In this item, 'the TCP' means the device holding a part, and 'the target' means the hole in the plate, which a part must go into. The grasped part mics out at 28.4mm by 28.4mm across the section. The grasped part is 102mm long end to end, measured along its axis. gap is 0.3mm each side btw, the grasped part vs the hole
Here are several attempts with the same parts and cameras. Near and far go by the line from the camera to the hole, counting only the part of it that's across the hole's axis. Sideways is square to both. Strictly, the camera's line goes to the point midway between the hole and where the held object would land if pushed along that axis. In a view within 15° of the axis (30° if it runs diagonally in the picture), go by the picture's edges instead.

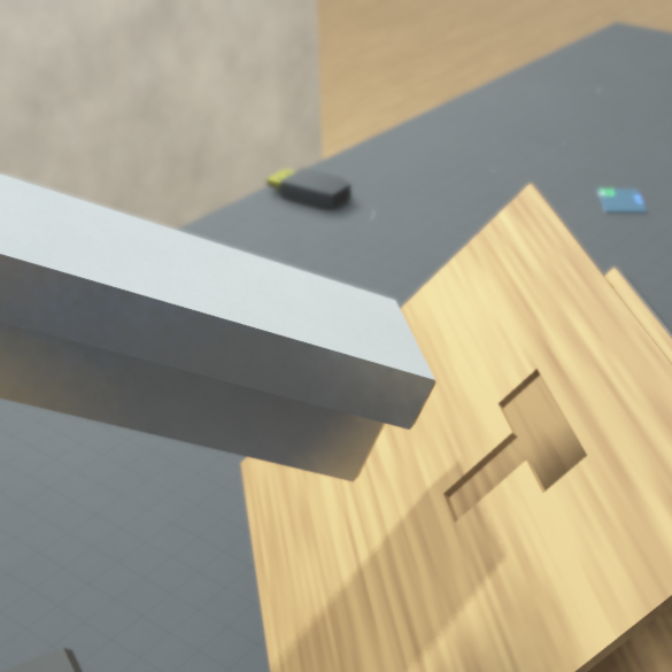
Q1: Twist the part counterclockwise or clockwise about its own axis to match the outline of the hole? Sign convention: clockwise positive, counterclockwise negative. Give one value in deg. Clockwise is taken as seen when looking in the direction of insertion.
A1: 2
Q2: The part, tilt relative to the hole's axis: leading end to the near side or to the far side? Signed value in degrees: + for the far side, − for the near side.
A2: -6
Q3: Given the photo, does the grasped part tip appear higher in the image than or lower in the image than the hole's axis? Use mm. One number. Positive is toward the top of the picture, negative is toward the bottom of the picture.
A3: -5
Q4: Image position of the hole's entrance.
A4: [503, 459]
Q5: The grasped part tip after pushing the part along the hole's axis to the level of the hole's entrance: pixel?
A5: [482, 479]

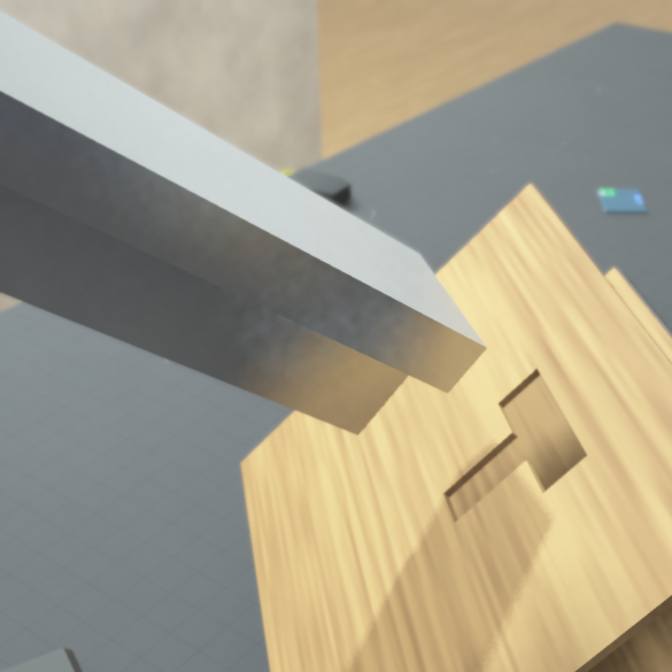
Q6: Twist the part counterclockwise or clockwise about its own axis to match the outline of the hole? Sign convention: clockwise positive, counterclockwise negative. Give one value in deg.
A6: 1
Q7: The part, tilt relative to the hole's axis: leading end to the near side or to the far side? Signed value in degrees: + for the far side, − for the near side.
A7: 10
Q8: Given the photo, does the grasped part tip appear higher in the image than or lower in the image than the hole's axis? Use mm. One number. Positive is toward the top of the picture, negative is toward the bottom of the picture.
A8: 3
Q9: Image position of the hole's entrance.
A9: [503, 459]
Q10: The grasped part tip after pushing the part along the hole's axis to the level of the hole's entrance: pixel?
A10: [517, 452]

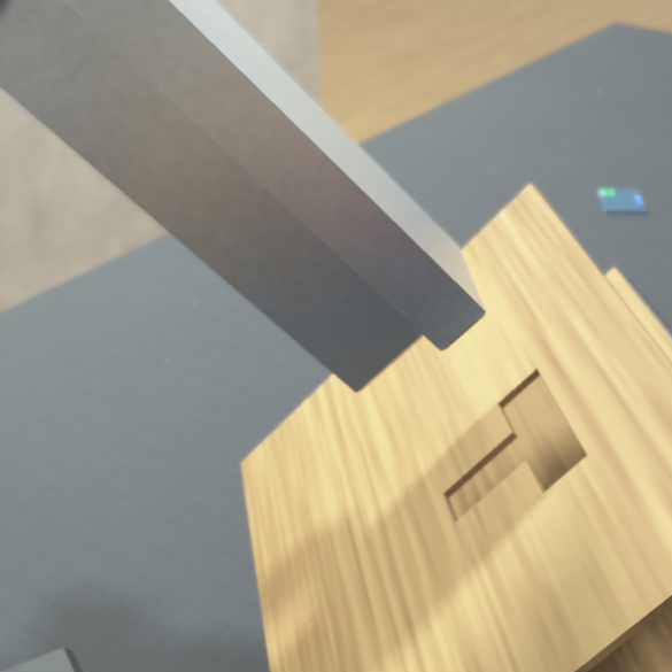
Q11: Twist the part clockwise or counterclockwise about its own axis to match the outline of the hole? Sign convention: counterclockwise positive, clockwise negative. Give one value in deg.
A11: 1
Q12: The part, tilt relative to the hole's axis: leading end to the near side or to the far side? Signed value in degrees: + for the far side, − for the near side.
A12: -6
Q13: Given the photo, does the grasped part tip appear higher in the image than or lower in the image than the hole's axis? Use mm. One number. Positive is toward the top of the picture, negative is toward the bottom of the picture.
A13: 8
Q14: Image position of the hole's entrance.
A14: [503, 459]
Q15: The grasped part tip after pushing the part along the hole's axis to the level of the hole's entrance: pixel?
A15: [521, 419]

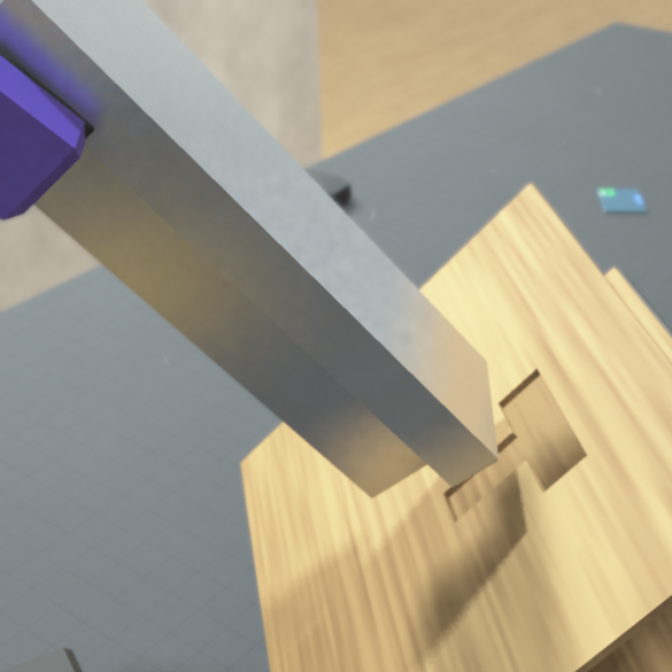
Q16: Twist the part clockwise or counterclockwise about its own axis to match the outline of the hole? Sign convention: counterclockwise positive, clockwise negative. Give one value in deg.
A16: 11
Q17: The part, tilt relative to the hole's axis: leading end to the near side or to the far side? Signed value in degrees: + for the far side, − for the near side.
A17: -3
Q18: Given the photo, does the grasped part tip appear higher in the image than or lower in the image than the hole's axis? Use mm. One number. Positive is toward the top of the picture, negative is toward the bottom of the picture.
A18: -6
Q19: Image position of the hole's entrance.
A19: [503, 459]
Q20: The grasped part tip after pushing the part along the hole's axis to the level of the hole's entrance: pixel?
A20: [477, 482]

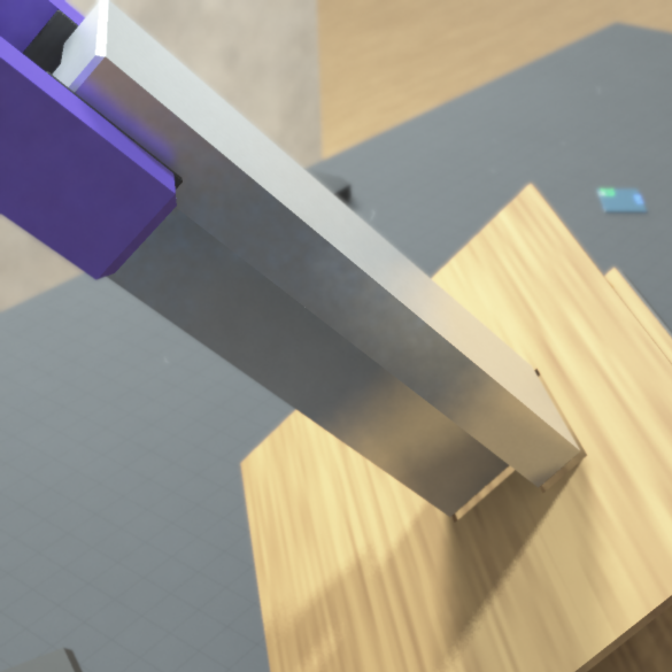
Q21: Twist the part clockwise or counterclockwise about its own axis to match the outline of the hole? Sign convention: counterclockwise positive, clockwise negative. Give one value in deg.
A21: 0
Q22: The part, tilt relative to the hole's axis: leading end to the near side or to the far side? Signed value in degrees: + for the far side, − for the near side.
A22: 0
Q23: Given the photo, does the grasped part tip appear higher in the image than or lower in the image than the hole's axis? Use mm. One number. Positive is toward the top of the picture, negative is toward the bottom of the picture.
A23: 0
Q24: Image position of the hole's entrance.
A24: [503, 459]
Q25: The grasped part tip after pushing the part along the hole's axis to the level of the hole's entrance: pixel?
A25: [503, 459]

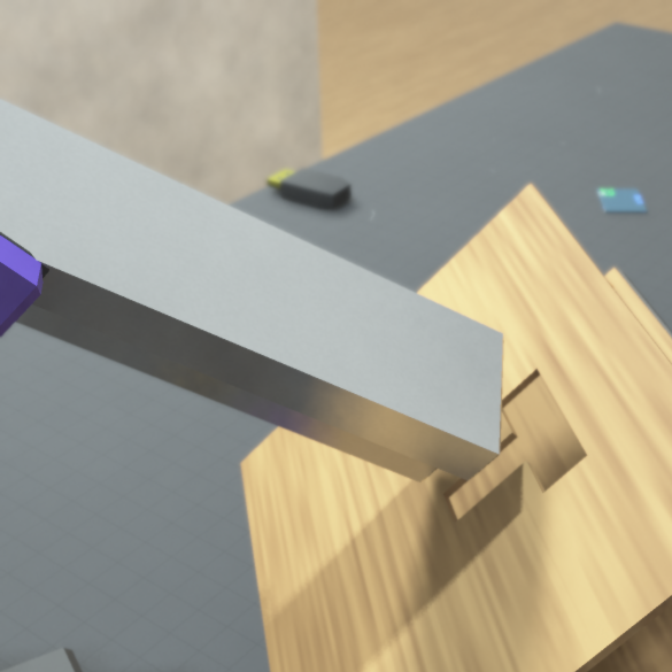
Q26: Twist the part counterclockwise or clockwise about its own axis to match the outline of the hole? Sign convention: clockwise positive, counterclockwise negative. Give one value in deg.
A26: -24
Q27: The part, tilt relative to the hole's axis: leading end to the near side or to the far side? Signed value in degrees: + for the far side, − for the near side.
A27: -11
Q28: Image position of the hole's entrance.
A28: [503, 459]
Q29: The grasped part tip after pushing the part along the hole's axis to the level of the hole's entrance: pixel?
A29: [485, 448]

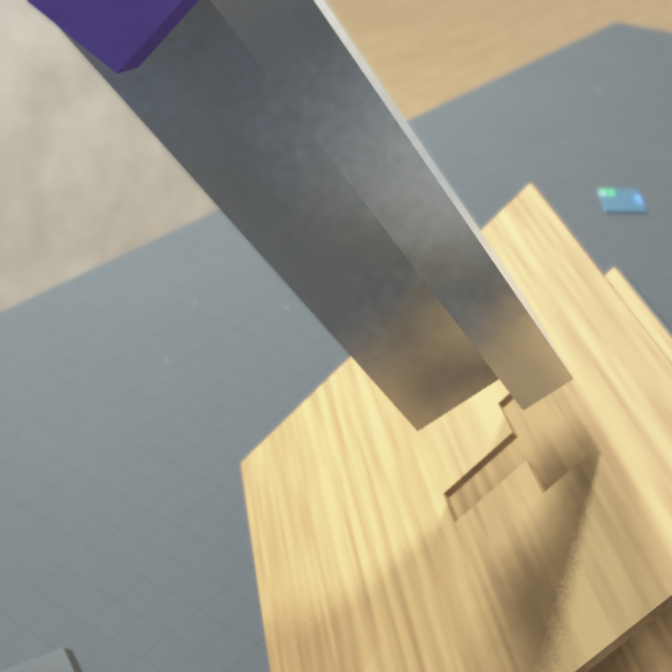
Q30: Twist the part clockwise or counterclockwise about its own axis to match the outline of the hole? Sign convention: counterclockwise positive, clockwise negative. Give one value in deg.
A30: 1
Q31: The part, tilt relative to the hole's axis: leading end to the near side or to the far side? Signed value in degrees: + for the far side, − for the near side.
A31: 8
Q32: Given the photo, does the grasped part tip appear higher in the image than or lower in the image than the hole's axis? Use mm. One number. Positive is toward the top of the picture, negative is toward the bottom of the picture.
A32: 9
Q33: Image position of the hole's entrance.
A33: [503, 459]
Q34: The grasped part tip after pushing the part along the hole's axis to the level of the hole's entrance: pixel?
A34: [537, 424]

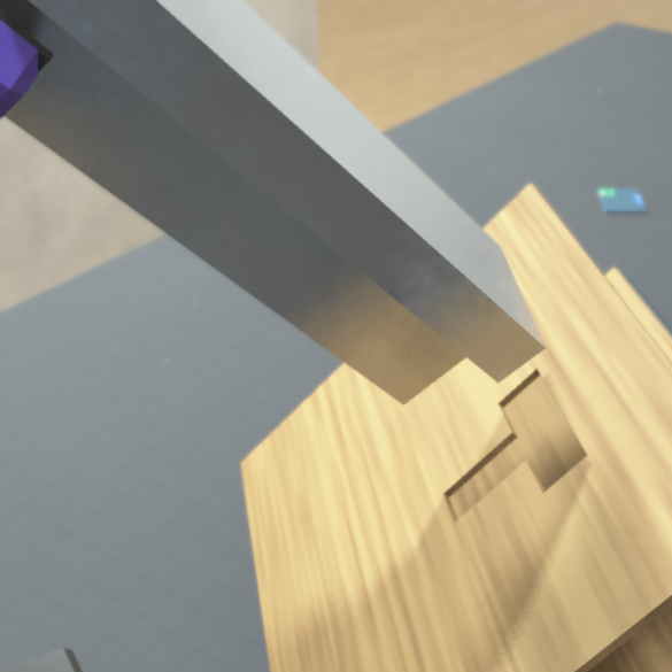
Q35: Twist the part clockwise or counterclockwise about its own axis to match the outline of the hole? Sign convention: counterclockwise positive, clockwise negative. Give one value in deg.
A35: 7
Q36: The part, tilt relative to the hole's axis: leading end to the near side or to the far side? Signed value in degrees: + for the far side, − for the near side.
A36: 7
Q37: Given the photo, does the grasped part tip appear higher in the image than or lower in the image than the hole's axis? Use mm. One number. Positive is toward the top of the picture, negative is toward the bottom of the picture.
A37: 11
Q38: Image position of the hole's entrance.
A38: [503, 459]
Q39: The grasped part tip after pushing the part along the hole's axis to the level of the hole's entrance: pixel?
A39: [542, 412]
